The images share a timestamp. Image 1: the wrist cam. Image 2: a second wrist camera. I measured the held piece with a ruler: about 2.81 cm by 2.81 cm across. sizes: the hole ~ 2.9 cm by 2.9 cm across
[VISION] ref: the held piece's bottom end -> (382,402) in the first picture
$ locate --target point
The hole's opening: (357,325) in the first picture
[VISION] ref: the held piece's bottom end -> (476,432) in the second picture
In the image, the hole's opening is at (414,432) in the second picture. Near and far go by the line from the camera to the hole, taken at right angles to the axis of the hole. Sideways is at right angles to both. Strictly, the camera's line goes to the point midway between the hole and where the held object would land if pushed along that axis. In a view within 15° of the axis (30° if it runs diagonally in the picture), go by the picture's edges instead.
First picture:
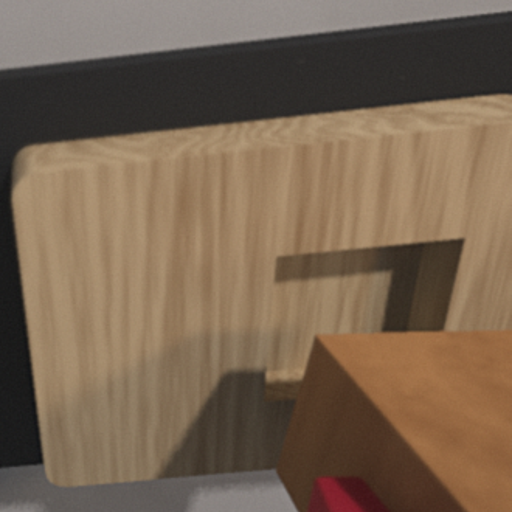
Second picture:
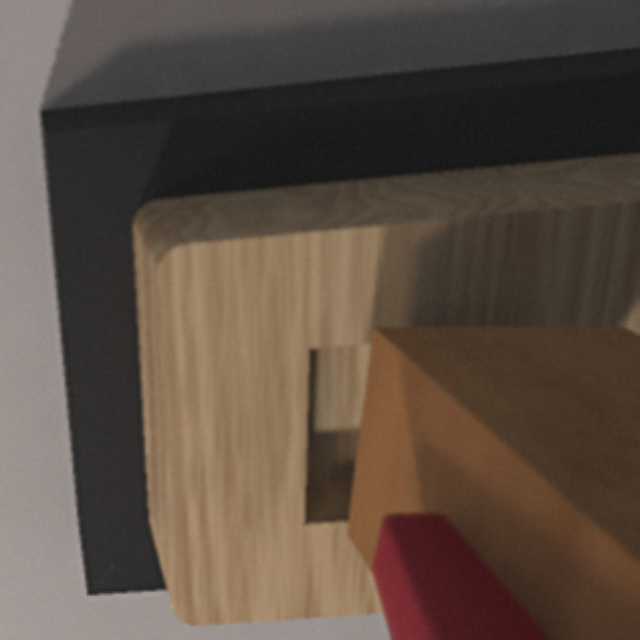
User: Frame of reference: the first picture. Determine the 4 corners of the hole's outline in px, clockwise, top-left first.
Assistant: (276,256), (465,237), (431,386), (263,401)
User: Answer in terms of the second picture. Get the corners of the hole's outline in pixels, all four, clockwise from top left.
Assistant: (309,348), (536,329), (511,509), (304,524)
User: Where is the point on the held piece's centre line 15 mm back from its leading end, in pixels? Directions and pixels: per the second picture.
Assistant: (582,530)
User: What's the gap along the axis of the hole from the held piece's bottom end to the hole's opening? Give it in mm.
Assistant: 9 mm
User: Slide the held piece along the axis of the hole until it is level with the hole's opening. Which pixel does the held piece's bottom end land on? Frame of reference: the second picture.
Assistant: (427,384)
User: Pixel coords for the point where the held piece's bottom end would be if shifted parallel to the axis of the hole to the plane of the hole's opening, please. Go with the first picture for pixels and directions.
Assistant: (344,362)
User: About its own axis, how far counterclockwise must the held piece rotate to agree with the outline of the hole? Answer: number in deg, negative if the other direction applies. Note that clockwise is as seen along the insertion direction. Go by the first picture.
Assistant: 5
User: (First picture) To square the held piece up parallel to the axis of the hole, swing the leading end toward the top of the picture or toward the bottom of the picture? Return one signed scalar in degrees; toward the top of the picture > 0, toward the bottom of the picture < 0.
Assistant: -2
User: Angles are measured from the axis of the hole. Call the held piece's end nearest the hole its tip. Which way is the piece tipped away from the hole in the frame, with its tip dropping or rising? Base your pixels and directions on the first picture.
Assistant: rising
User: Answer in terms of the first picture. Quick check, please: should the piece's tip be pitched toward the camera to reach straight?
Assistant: No
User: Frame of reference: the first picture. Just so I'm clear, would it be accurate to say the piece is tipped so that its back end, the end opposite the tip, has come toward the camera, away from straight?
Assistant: No
